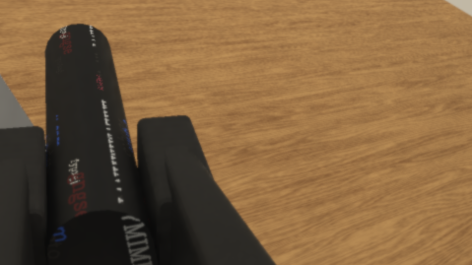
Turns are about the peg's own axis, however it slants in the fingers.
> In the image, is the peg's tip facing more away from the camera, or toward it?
Away
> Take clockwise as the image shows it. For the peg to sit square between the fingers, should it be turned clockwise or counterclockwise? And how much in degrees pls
Clockwise, 9°
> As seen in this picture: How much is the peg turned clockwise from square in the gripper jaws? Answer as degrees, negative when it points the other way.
-9
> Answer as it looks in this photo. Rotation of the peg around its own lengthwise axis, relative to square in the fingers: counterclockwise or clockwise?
Counterclockwise
